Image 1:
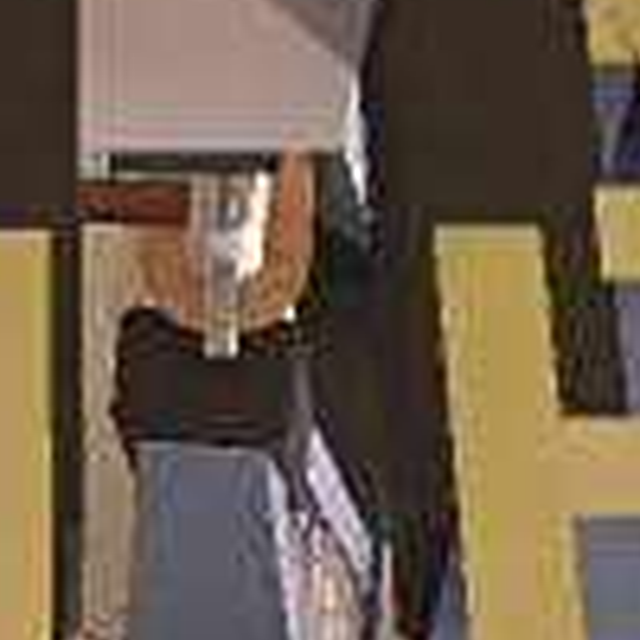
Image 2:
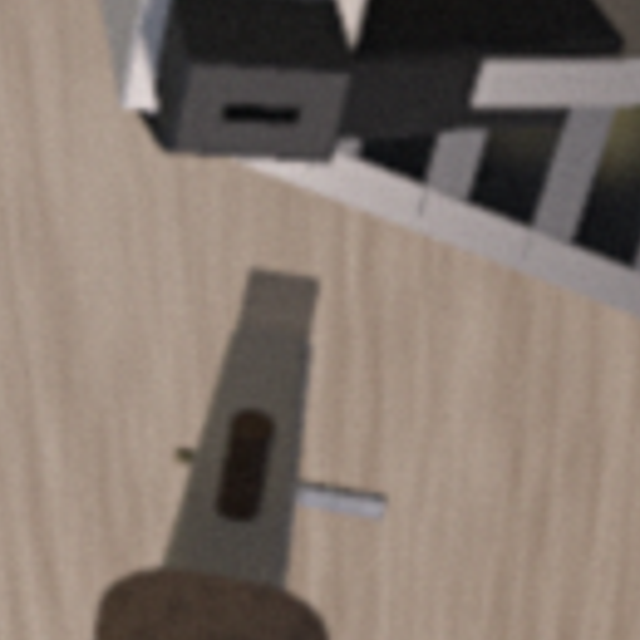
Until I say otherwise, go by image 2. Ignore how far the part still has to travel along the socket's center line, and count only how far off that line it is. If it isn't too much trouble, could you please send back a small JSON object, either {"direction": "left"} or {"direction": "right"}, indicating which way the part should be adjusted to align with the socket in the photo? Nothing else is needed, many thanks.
{"direction": "right"}

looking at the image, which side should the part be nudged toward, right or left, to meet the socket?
right

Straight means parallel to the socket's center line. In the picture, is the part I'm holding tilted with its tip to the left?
No

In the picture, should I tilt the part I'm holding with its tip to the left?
Yes

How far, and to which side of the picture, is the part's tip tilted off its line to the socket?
15° to the right

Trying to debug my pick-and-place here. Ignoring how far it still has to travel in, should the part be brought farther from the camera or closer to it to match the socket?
Closer

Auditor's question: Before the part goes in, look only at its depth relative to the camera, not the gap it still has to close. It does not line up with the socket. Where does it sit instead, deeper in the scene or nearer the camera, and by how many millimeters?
Deeper in the scene, 1.7 mm
